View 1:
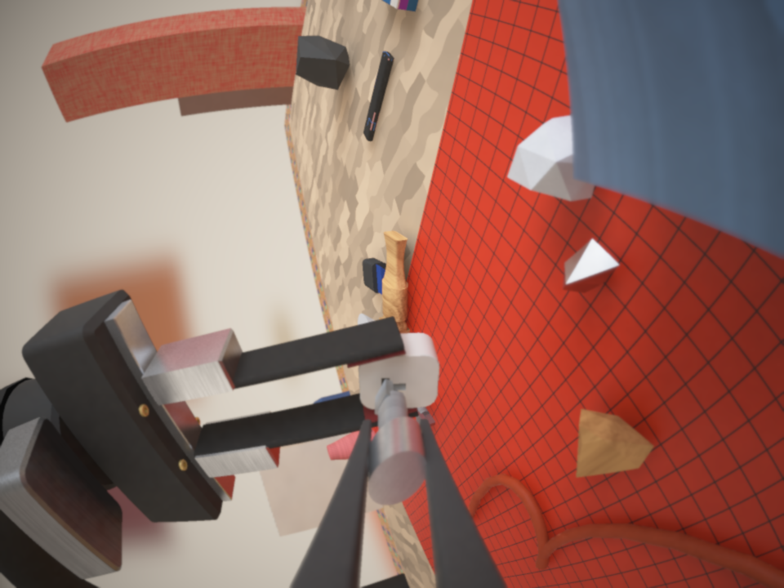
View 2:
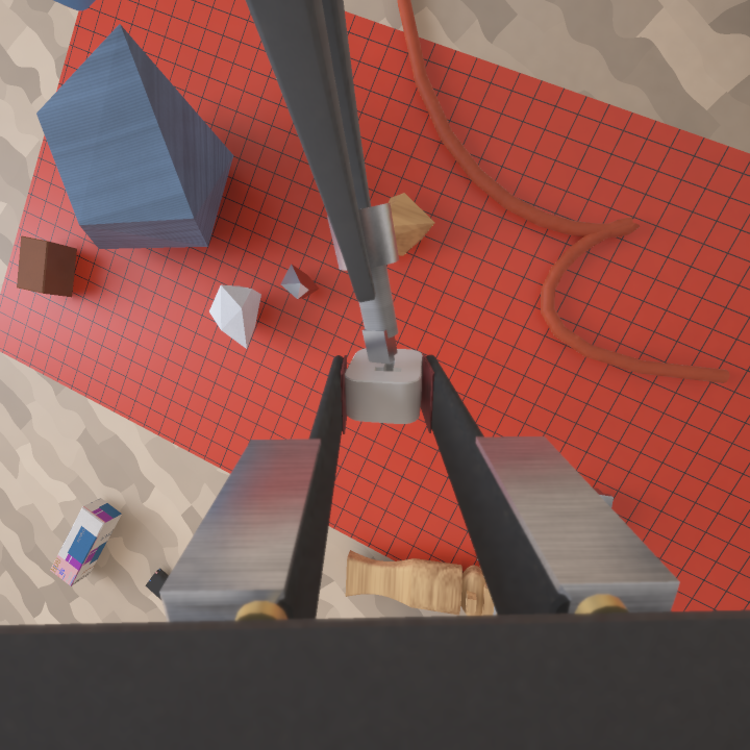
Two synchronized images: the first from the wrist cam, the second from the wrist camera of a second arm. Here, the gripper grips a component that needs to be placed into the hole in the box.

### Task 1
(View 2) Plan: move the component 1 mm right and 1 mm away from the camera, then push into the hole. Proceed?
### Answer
Not yet. Tilt the component's tail end 10 deg right, pivoting on its tip. Twist it 27 deg counterclockwise, as seen from its tail end. Then make that move, and guide it straight in.
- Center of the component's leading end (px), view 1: (391, 392)
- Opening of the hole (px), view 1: (393, 387)
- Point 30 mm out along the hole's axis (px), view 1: (399, 443)
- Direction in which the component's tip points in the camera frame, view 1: [-0.04, -0.26, 0.97]
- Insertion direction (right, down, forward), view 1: [-0.06, -0.42, 0.91]
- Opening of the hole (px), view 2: (389, 365)
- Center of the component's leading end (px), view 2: (386, 357)
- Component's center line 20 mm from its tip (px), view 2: (376, 303)
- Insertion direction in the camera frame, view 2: [0.02, 0.91, 0.42]
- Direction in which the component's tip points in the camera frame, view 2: [0.19, 0.89, 0.41]
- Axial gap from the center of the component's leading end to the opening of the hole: 4 mm
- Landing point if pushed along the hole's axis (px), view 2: (387, 367)
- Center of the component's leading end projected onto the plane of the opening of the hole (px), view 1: (390, 386)
